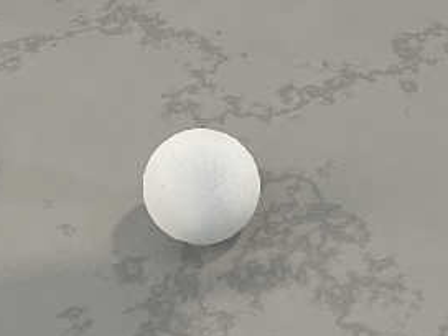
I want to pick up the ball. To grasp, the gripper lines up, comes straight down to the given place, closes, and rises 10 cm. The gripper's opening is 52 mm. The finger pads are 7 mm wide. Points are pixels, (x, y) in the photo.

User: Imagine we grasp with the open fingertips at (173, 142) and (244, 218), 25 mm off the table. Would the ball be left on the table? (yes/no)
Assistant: no
